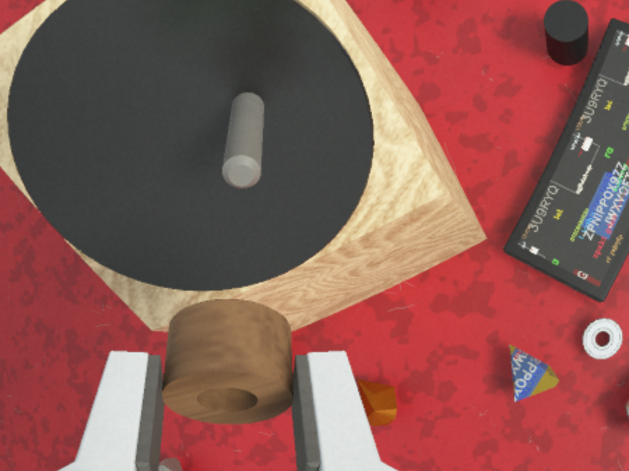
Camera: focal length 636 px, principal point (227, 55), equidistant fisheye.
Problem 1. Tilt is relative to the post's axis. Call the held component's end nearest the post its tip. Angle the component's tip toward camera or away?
away
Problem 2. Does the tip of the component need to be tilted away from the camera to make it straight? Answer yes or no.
yes
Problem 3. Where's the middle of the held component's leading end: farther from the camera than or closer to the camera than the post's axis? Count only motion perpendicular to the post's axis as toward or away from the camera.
farther
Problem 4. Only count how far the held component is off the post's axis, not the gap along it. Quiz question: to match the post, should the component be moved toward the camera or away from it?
Toward it
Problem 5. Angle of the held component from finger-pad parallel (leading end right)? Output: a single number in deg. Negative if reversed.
2
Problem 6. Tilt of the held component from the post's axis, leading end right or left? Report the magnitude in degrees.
3° left
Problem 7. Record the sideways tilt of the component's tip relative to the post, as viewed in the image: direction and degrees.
Left, 3°
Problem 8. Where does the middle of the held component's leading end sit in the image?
(229, 330)
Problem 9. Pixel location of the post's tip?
(241, 175)
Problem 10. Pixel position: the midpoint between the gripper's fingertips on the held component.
(227, 377)
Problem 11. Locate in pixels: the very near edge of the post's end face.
(242, 164)
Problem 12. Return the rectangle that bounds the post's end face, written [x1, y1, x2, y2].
[228, 164, 253, 186]
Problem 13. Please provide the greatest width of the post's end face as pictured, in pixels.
26
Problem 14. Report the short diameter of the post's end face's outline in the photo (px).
21
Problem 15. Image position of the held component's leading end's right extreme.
(290, 333)
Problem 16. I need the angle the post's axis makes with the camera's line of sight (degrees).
32
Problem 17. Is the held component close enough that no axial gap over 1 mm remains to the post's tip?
no
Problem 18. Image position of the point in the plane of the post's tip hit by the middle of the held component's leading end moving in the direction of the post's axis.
(240, 226)
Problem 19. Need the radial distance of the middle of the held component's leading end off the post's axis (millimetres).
12.8
